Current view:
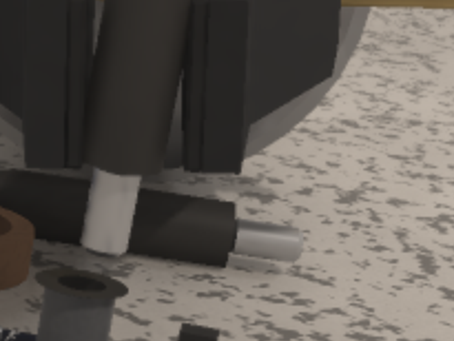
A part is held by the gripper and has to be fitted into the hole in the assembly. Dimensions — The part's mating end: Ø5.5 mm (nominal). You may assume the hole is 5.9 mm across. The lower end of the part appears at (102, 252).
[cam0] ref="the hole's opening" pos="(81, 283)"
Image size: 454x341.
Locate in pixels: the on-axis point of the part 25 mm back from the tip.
(141, 43)

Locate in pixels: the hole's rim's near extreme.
(80, 290)

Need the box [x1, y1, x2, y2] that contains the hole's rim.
[57, 276, 106, 291]

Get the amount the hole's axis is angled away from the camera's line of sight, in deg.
74°

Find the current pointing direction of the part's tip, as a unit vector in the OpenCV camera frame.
[-0.17, 0.92, 0.35]

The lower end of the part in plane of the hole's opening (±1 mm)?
No

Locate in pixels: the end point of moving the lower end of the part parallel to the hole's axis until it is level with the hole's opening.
(96, 288)

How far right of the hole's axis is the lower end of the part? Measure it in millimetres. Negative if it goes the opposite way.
2

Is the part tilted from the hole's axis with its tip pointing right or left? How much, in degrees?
Left, 1°

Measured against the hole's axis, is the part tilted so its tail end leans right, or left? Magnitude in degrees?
Right, 1°
